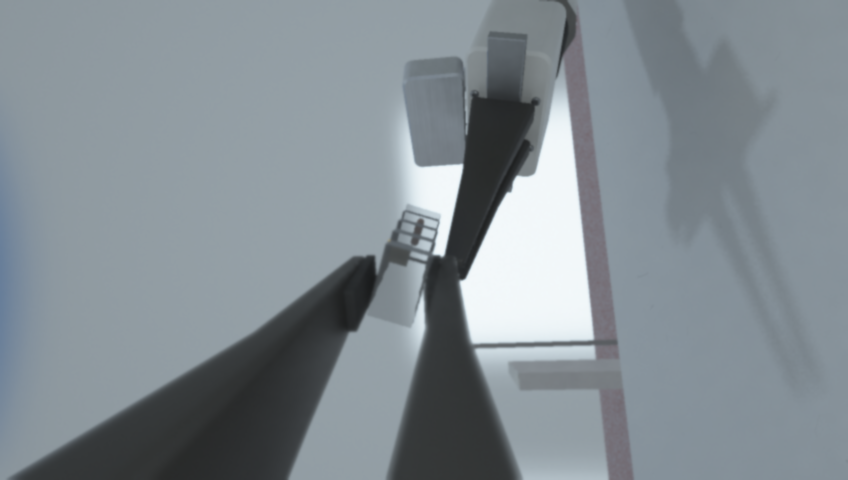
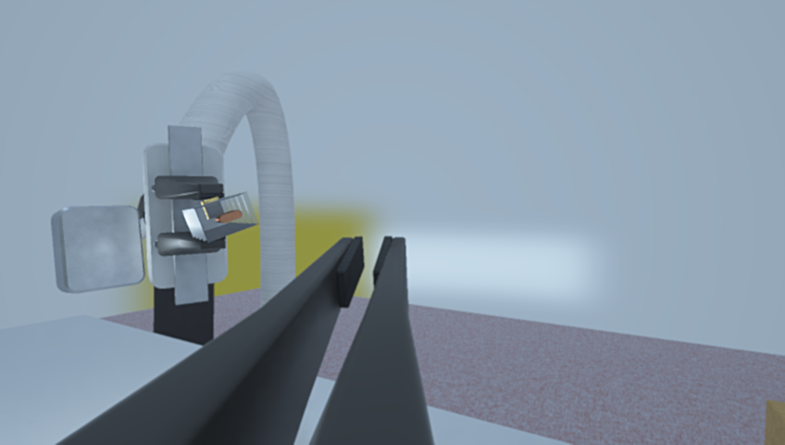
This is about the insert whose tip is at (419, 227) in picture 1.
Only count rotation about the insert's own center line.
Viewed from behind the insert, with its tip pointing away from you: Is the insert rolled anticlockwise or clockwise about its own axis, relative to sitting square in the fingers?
Clockwise
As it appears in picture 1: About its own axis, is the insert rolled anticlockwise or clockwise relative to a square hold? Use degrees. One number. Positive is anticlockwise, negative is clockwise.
-18.0
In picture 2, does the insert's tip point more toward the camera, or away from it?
Toward
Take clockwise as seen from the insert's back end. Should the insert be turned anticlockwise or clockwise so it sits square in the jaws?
Anticlockwise
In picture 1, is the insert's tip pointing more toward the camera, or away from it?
Away
